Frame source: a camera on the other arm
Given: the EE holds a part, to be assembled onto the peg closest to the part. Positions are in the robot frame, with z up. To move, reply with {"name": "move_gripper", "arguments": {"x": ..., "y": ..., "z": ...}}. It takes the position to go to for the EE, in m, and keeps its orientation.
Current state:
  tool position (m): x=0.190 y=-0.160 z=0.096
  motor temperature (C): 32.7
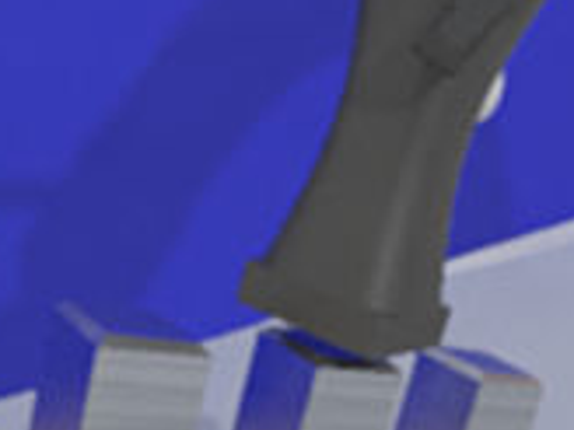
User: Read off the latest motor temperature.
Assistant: 32.7 C
